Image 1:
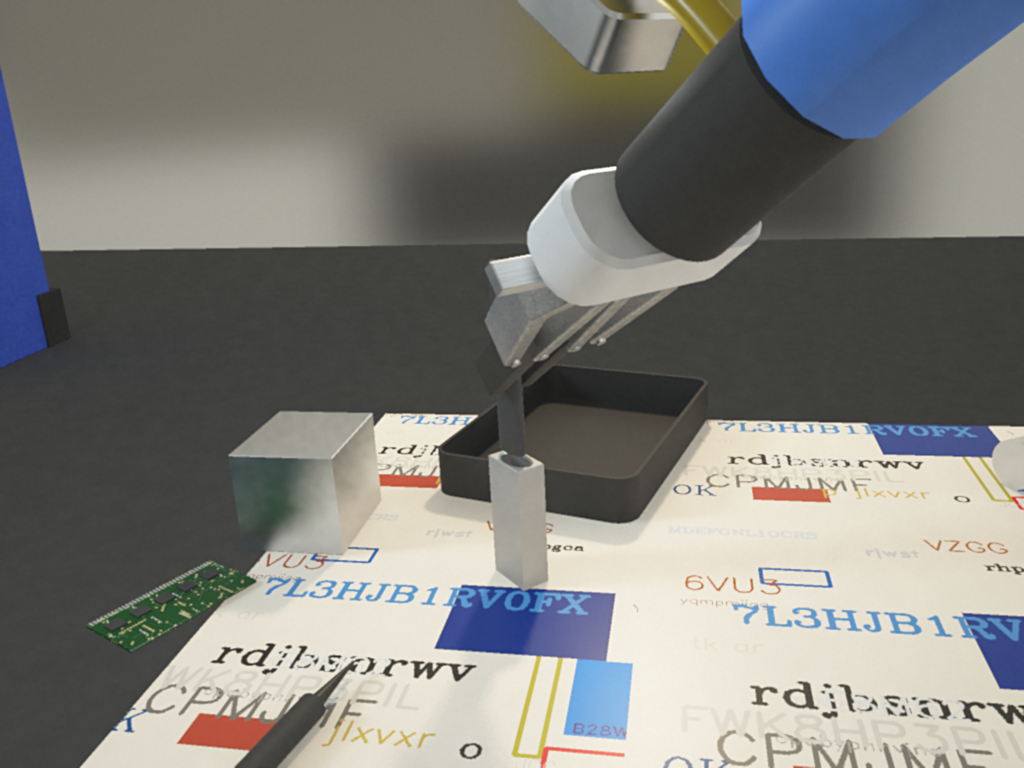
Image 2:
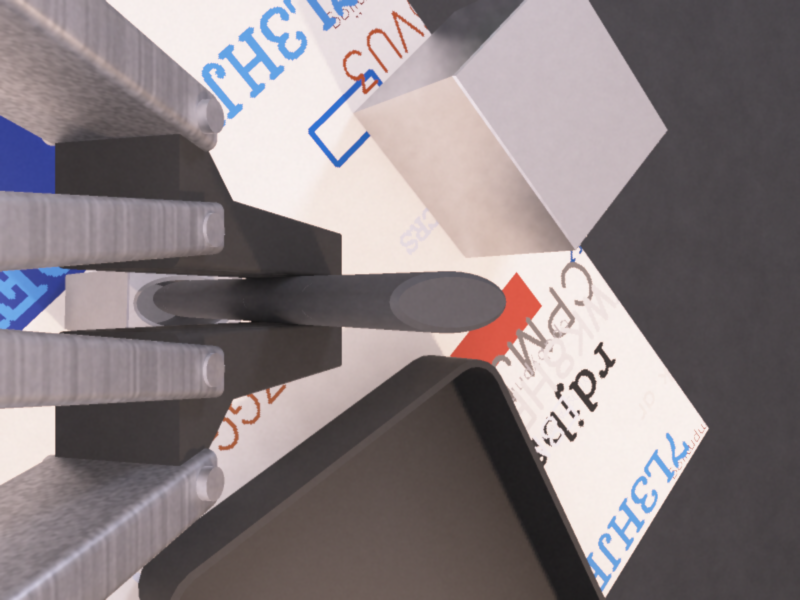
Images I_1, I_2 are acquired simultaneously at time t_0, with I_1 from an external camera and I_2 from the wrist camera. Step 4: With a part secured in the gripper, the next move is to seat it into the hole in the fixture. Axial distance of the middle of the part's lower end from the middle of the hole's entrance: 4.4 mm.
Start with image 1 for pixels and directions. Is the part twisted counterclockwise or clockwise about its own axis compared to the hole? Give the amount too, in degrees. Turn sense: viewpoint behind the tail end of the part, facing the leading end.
counterclockwise, 1 degree

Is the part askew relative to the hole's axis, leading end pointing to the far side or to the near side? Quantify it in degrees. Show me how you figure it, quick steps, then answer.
If it were straight, the part would be seen about 67° from end-on
It's seen about 68° from end-on
Its tail end leans 68 - 67 = 1° to the far side, so its leading end points to the near side
Final answer: near side, 1 degree
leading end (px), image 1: (512, 451)
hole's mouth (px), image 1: (515, 459)
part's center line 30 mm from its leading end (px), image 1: (509, 395)
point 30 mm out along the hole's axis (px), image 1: (512, 404)
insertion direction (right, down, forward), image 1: [0.05, 0.94, 0.32]
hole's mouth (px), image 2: (186, 304)
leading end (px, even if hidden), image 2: (194, 298)
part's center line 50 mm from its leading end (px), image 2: (294, 300)
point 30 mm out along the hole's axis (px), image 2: (234, 304)
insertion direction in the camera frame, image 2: [-0.53, 0.00, 0.85]
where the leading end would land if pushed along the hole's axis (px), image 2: (188, 298)
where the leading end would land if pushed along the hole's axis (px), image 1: (513, 459)

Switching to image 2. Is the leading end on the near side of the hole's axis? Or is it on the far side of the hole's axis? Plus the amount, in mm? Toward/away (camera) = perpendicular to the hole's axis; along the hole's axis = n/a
far side, 0.4 mm

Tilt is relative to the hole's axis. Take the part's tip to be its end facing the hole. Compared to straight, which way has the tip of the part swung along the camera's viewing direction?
Toward the camera

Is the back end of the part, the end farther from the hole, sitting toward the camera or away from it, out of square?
Away from it

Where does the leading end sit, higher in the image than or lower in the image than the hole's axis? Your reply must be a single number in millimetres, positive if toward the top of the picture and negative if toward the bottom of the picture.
1.2

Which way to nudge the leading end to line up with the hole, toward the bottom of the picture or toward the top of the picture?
down
